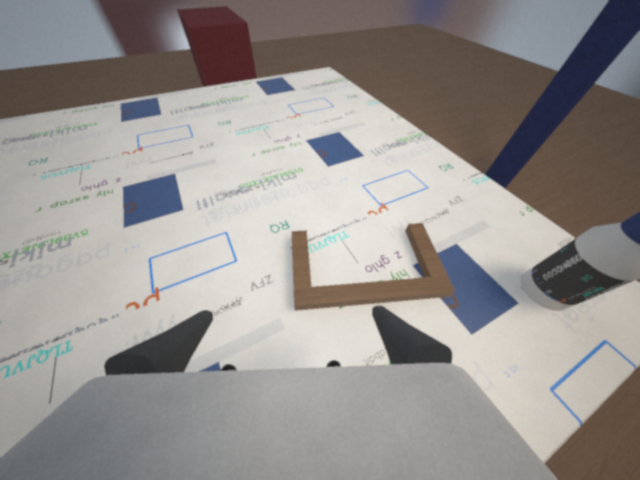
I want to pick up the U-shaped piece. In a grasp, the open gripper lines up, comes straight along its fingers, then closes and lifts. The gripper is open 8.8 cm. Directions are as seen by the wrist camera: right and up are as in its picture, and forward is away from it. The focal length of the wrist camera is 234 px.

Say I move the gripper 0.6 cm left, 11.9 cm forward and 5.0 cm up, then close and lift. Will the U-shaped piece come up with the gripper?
No

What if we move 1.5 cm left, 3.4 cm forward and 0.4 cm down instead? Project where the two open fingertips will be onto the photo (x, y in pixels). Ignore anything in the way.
(213, 306) and (339, 302)

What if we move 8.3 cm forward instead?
(255, 286) and (351, 283)

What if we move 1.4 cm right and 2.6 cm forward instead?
(252, 302) and (384, 299)

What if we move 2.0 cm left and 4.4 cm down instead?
(177, 396) and (337, 389)

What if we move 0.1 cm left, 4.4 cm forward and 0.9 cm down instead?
(239, 308) and (358, 305)

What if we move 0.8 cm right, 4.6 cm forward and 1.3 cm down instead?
(252, 312) and (368, 309)

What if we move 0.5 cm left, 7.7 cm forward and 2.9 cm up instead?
(247, 253) and (347, 252)

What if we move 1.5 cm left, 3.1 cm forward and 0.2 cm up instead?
(212, 299) and (341, 295)
